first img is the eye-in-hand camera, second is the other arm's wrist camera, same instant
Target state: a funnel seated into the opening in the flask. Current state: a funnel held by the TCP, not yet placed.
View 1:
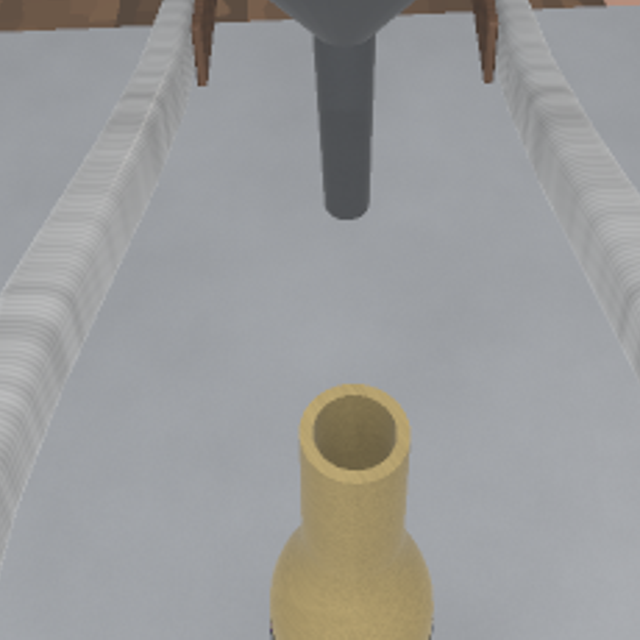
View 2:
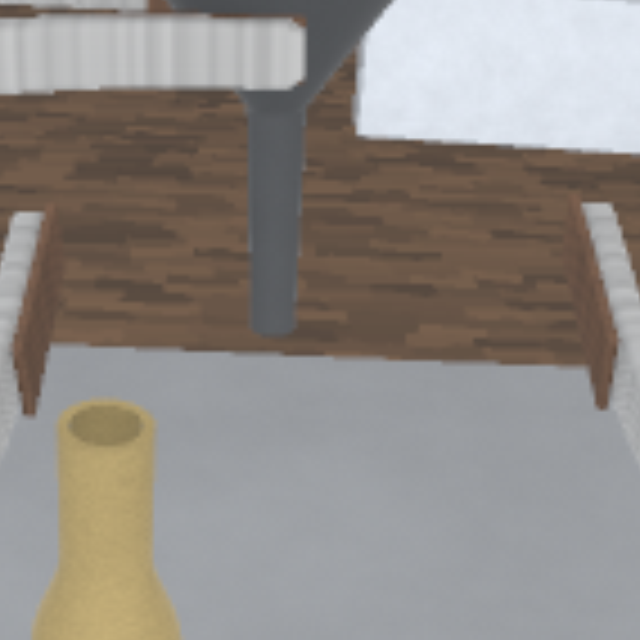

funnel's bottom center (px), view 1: (346, 202)
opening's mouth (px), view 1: (354, 431)
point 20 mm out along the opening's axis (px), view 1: (356, 345)
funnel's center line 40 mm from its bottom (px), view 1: (343, 4)
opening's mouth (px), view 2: (106, 425)
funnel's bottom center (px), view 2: (272, 326)
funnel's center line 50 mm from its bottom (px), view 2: (278, 15)
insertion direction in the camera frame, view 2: [-0.06, 0.89, 0.46]
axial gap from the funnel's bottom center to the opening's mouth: 20 mm
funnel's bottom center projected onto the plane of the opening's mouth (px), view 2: (264, 435)
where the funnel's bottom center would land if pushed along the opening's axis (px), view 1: (345, 289)

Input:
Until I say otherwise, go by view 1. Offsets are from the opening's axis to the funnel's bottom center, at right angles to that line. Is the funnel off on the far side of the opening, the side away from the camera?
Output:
Yes

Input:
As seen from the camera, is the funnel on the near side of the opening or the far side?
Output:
far

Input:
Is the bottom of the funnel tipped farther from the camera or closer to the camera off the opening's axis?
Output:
farther

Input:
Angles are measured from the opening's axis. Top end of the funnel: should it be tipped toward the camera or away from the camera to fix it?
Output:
away

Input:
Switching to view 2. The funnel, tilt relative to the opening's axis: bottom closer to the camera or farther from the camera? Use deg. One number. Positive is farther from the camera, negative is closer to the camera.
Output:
-1
